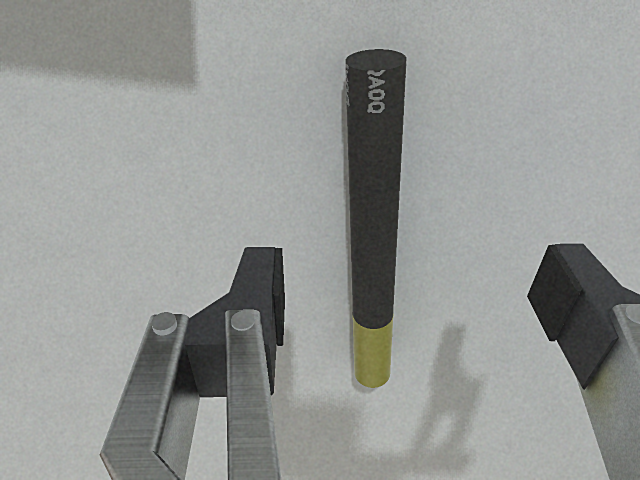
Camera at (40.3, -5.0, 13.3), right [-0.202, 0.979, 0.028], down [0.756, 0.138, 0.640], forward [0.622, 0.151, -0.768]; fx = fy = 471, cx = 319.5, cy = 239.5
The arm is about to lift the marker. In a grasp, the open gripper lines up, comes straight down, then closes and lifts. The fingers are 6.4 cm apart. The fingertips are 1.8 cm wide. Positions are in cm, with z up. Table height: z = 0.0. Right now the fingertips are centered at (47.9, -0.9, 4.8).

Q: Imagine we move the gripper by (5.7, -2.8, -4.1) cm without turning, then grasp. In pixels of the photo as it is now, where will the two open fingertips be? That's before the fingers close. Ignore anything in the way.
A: (191, 297) and (358, 294)

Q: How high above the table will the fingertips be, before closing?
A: 0.7 cm

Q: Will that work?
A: No
